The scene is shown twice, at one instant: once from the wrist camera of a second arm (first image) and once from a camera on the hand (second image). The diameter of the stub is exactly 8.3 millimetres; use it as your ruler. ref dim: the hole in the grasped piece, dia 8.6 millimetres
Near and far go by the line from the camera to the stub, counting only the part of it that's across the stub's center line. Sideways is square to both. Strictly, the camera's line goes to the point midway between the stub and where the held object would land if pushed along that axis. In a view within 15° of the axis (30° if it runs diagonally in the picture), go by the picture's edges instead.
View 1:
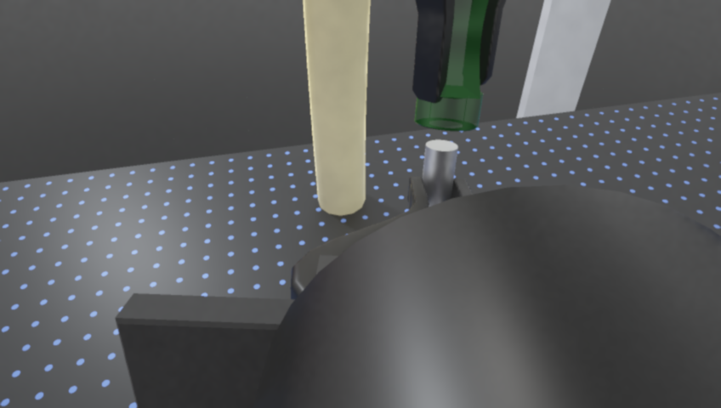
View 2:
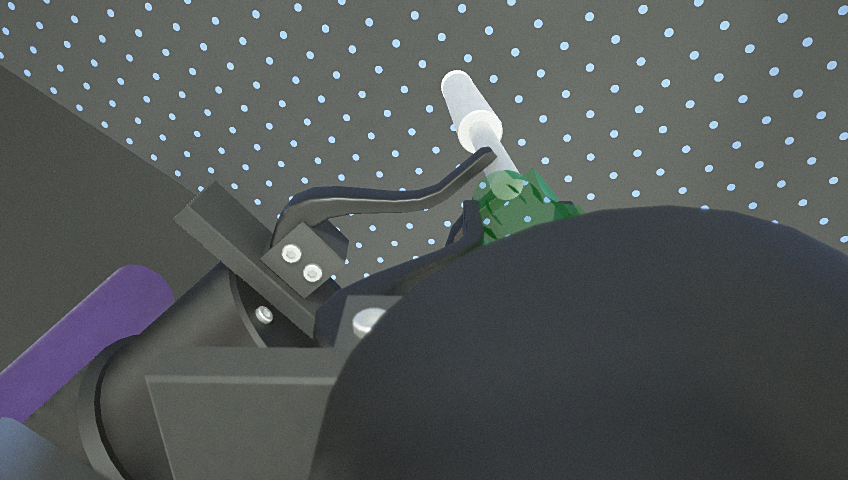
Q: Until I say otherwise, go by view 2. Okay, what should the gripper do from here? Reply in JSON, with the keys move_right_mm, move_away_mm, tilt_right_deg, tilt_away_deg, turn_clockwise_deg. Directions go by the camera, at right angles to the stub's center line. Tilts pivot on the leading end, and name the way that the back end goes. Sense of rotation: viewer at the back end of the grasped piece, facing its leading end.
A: {"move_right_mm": 2.8, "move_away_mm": -0.5, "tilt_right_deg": -6, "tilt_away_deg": 0, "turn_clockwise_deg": 0}
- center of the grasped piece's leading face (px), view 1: [445, 124]
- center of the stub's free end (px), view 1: [441, 145]
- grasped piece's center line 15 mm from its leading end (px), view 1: [453, 61]
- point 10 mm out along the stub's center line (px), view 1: [446, 107]
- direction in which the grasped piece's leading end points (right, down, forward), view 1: [-0.06, 0.92, 0.38]
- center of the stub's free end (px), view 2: [507, 184]
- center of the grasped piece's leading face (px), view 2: [502, 200]
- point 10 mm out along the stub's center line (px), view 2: [514, 198]
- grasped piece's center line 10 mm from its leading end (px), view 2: [513, 213]
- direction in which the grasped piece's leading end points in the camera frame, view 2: [-0.12, -0.37, 0.92]
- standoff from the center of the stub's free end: 7 mm
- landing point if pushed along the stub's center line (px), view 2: [498, 191]
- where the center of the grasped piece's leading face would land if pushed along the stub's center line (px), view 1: [442, 149]
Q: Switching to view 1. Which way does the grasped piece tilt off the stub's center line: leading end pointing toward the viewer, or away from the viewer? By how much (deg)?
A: toward, 6 degrees
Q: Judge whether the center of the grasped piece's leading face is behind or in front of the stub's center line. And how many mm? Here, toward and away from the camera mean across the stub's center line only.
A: in front, 3 mm
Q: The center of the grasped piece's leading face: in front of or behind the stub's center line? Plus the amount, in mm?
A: in front, 3 mm
